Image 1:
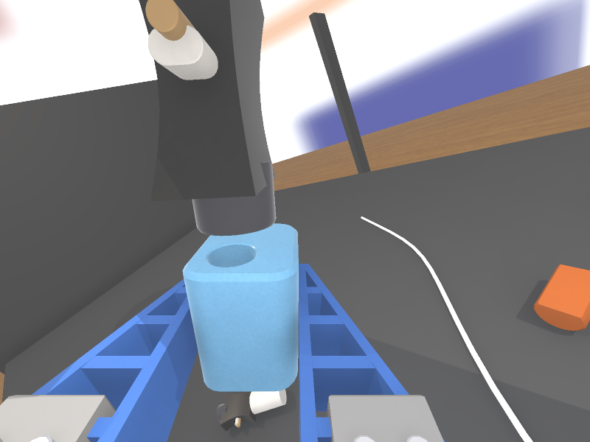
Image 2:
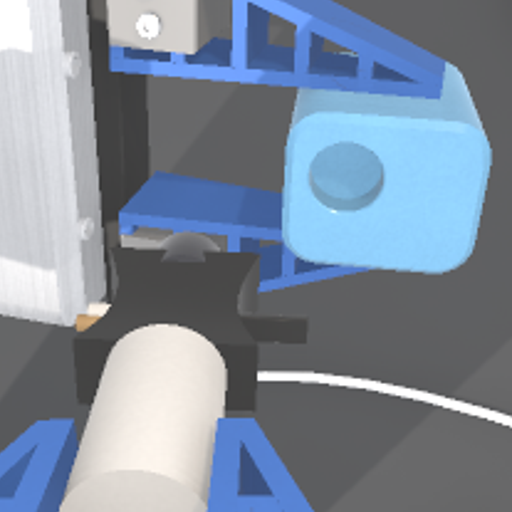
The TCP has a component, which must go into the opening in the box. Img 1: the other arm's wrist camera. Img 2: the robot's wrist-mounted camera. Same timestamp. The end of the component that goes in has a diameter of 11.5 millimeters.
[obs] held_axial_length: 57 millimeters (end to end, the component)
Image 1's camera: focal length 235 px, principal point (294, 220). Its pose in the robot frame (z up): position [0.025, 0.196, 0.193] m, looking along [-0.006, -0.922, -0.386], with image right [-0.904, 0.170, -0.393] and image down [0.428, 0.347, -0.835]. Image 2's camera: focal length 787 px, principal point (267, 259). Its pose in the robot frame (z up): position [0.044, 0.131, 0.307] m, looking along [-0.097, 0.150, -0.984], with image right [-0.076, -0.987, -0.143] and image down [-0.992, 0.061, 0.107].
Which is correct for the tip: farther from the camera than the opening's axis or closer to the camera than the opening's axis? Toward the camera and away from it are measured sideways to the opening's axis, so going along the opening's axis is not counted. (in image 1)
Closer
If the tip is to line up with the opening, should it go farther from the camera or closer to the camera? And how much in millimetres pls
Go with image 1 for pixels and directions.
Farther, 26.0 mm
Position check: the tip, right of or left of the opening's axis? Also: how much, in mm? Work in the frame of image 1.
Right, 1.6 mm
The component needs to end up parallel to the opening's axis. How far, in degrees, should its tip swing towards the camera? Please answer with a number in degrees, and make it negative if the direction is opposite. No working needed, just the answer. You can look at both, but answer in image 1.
-6
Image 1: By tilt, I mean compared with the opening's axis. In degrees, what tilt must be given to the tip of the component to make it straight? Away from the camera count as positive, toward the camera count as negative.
+6°
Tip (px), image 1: (238, 224)
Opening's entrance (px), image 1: (232, 253)
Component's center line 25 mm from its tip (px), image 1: (215, 28)
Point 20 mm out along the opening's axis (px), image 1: (224, 181)
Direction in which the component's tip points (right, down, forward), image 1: [0.05, 0.96, 0.26]
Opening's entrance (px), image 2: (346, 179)
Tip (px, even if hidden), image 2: (188, 262)
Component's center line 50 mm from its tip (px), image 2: (146, 478)
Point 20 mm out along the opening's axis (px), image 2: (344, 232)
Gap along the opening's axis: 18.4 mm
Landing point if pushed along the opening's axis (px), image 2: (207, 212)
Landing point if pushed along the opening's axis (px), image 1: (246, 320)
